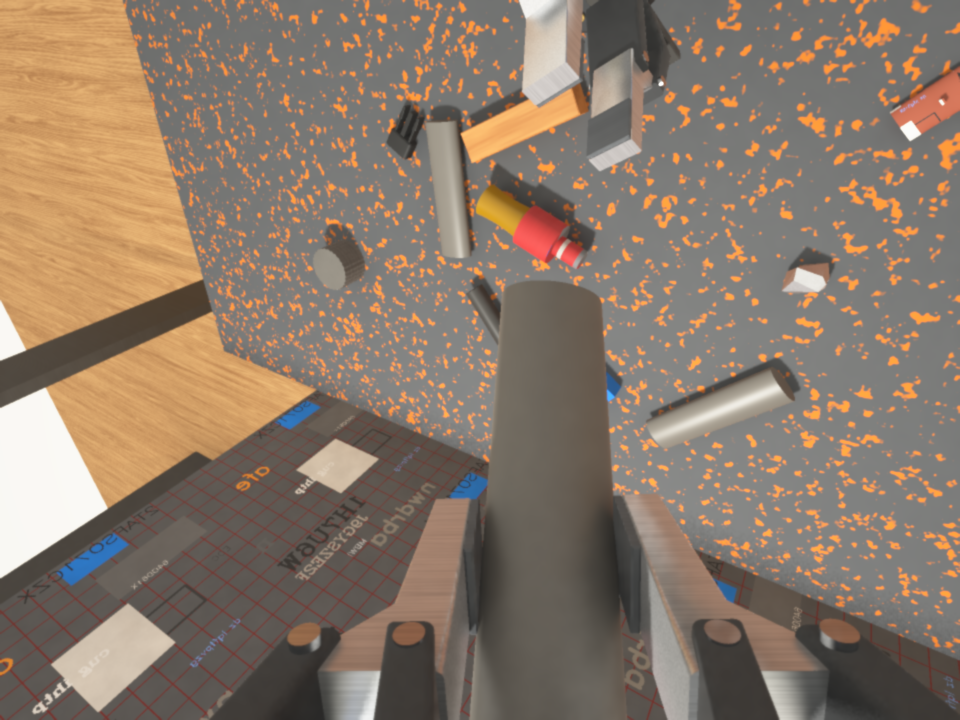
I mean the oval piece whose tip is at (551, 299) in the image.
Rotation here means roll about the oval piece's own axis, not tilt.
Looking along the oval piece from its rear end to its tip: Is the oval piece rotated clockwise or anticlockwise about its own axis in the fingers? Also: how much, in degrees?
clockwise, 11°
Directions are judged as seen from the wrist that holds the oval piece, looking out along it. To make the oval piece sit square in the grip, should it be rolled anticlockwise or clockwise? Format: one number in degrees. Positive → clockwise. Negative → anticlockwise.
-11
